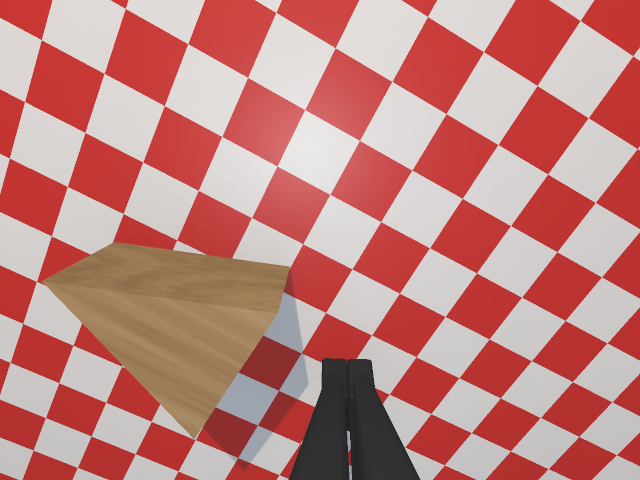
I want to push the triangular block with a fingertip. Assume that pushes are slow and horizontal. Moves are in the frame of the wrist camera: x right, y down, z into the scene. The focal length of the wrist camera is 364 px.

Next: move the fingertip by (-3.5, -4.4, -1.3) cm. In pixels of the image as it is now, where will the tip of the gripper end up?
(252, 269)

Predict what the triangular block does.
It slides, and turns counterclockwise by about 30° (seen from above).

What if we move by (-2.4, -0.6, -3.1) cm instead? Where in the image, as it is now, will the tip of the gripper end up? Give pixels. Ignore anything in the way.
(276, 394)

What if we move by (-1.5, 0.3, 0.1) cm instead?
(308, 382)
